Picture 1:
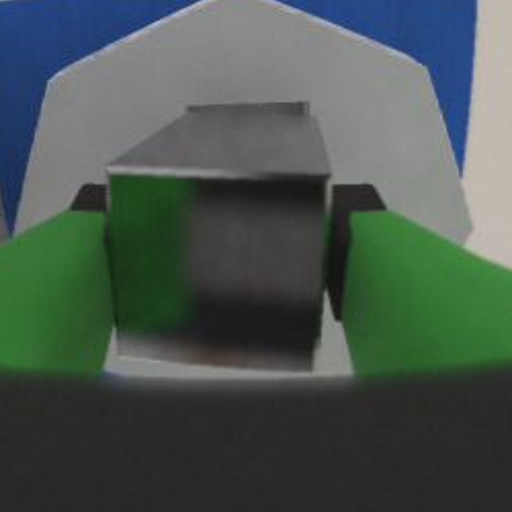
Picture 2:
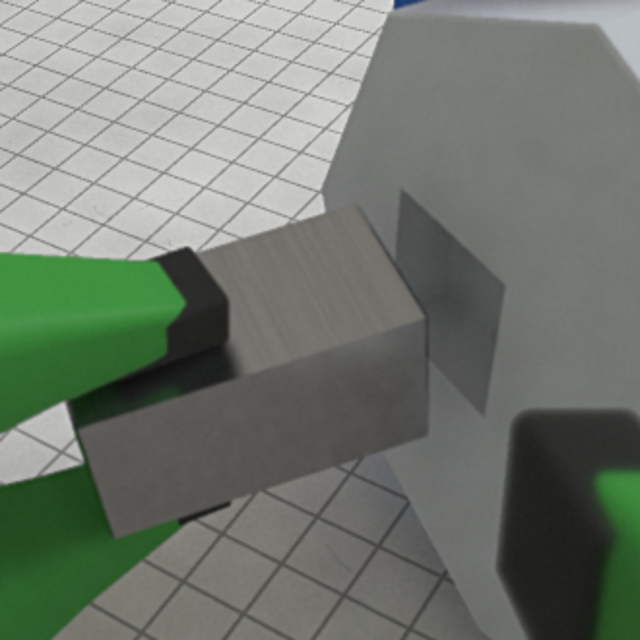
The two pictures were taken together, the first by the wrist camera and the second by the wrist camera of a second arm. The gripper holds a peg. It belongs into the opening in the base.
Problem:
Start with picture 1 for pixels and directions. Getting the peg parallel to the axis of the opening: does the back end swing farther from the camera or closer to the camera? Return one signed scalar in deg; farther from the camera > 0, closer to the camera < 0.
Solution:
10
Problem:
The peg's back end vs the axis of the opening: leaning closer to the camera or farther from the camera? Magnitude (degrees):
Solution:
Closer, 10°
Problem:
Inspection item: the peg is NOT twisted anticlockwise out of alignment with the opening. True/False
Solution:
True
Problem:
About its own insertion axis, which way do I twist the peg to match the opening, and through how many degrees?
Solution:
Counterclockwise, through 2 degrees.
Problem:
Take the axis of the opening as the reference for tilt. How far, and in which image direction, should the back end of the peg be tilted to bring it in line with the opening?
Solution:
6° to the right
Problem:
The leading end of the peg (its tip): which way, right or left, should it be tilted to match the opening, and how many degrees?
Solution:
Left, 6°
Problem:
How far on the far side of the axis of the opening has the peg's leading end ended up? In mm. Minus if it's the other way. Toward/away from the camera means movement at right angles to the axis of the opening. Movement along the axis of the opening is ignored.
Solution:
-0.2
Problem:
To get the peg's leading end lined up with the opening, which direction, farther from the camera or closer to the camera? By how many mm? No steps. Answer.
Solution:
Farther, 0.2 mm
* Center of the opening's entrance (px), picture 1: (249, 161)
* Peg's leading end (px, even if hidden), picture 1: (250, 176)
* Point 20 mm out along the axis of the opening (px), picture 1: (252, 197)
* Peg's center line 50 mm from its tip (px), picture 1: (220, 261)
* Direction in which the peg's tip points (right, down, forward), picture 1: [0.12, -0.19, 0.97]
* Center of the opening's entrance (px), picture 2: (442, 302)
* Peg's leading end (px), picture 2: (395, 318)
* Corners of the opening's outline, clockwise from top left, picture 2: (400, 186), (505, 285), (484, 418), (390, 316)
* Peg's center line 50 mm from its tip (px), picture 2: (108, 410)
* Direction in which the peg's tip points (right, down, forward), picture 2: [0.95, -0.30, 0.08]
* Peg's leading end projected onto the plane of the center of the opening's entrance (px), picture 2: (441, 301)
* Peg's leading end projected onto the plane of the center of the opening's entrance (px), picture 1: (249, 161)
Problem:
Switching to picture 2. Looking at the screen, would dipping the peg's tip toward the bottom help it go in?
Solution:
No
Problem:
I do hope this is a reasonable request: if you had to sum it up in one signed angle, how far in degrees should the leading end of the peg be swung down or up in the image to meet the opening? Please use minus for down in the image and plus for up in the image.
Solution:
+3°
